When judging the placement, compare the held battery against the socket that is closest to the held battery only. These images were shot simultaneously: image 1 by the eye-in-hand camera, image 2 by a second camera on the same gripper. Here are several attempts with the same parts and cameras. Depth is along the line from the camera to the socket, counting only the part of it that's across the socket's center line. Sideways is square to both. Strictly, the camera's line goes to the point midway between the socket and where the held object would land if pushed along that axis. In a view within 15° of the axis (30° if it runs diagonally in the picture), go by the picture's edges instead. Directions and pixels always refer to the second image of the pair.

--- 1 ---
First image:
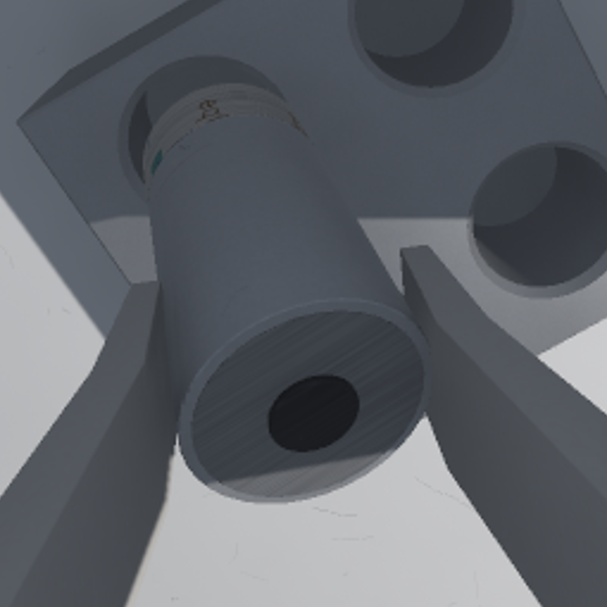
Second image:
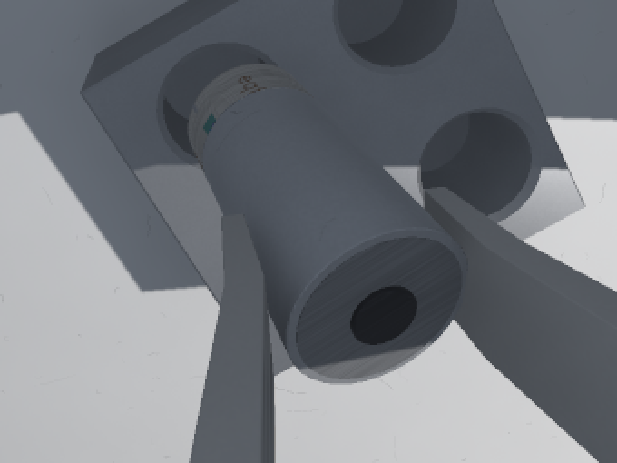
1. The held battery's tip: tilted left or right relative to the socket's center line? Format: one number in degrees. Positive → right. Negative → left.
-5.2

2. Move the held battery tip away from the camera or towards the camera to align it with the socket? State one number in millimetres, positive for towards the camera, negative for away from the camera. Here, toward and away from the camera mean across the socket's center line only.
-0.1

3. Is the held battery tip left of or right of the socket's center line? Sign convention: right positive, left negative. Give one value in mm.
4.5
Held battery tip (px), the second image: (247, 119)

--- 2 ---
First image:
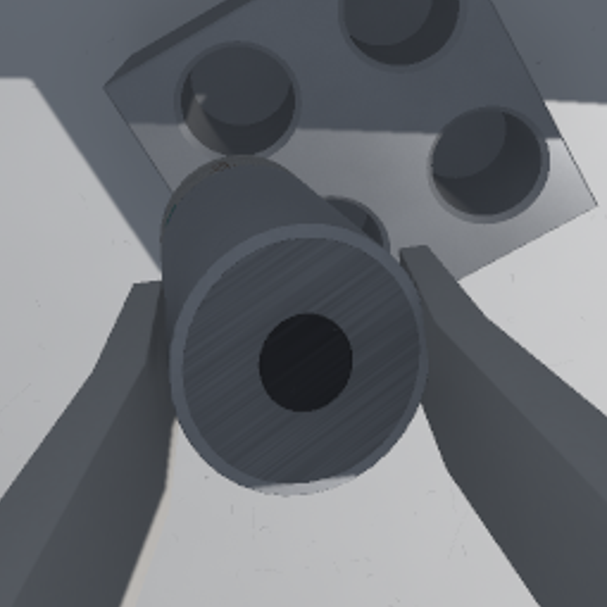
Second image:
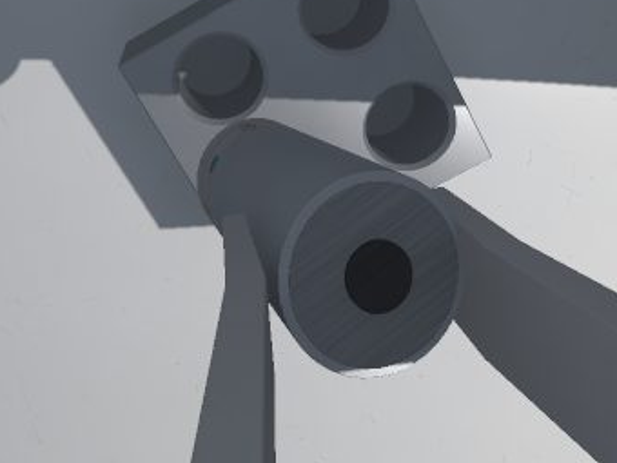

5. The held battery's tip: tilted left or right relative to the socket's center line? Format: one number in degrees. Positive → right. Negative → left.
-12.4

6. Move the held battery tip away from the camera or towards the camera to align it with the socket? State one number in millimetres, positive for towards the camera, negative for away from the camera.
7.8
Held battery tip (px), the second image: (255, 178)
